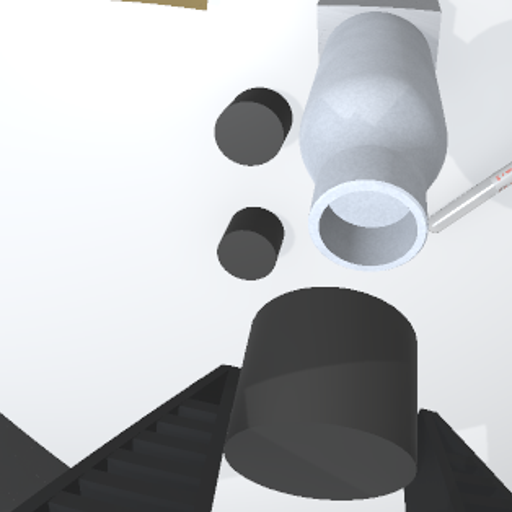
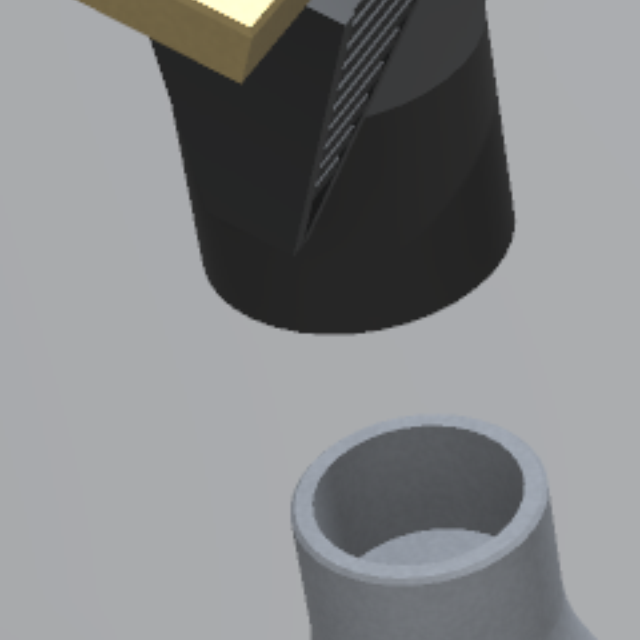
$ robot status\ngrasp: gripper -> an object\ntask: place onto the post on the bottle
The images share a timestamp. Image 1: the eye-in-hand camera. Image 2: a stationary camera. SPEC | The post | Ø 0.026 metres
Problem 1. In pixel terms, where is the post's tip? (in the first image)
(368, 230)
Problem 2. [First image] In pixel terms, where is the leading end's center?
(333, 343)
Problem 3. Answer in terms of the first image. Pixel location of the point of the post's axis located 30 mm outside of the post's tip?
(360, 340)
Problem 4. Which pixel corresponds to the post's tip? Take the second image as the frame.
(418, 494)
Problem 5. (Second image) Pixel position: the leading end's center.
(358, 237)
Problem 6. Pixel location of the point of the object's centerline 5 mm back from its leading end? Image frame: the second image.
(351, 196)
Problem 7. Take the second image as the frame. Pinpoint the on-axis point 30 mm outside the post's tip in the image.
(379, 258)
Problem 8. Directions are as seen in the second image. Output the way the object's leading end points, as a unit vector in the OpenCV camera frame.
[0.17, 0.79, 0.59]
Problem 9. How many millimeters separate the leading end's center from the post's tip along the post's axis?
28.6 mm
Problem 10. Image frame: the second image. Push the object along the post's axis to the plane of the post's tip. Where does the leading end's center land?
(395, 461)
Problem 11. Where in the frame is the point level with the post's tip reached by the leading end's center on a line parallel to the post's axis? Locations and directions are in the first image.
(344, 240)
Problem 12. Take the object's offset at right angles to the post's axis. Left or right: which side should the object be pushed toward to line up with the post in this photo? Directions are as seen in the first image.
right
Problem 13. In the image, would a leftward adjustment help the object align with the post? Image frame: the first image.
No
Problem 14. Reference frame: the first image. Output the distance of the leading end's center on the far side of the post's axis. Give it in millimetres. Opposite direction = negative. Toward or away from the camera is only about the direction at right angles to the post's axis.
3.4
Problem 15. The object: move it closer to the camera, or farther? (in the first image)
Closer
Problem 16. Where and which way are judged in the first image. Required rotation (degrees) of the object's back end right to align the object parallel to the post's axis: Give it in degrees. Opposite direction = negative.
0
